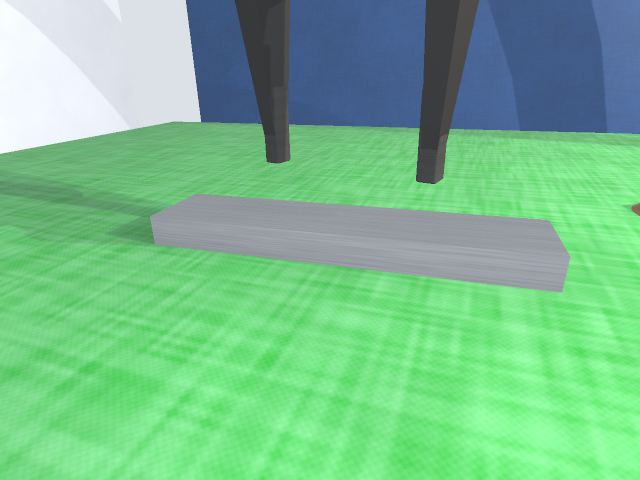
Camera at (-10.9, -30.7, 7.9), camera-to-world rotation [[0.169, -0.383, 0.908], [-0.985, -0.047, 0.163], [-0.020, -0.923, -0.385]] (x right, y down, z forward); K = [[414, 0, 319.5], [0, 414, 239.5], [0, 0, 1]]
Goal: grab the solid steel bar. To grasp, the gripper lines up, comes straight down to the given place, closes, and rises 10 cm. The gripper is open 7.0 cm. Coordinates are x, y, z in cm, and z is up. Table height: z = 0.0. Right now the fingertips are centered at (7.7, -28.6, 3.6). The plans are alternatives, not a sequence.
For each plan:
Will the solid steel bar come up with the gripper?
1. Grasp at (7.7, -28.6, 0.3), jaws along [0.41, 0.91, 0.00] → No
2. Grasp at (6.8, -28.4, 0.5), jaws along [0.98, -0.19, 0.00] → Yes
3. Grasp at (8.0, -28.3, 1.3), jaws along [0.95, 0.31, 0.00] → No
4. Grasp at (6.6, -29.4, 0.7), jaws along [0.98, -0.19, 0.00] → Yes
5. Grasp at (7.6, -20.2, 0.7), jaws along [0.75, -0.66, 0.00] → No
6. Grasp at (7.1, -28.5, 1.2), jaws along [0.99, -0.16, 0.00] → Yes
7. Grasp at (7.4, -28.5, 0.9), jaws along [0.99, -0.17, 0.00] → Yes
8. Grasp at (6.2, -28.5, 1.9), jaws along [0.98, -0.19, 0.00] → No
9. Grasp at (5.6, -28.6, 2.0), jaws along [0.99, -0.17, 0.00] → No
